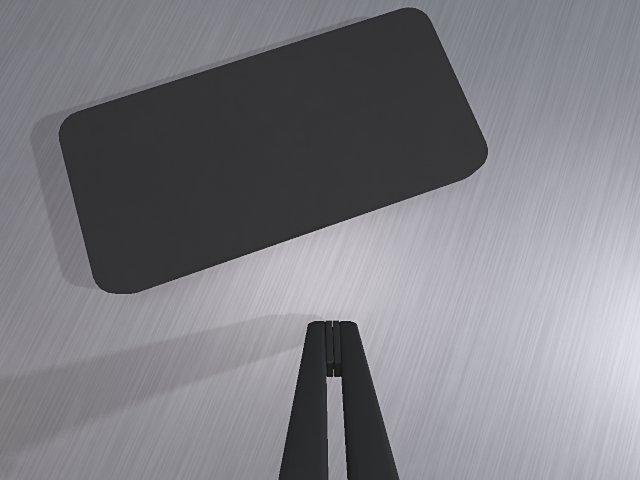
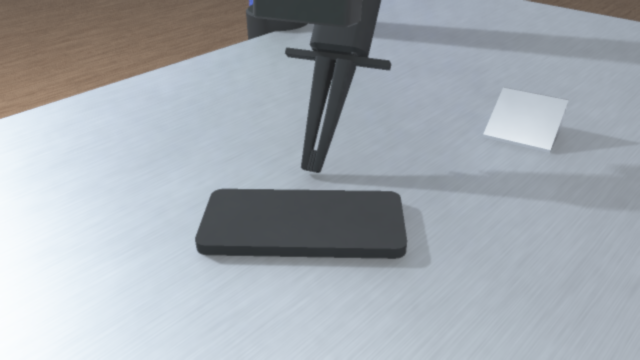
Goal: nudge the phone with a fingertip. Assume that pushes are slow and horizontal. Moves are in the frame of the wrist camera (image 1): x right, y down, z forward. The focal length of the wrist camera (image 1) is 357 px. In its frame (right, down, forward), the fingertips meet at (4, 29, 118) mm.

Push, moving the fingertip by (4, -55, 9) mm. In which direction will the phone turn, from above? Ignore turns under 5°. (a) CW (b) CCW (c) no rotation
b

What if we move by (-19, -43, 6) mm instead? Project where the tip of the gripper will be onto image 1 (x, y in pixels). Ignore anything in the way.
(277, 198)

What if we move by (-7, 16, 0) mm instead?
(311, 376)
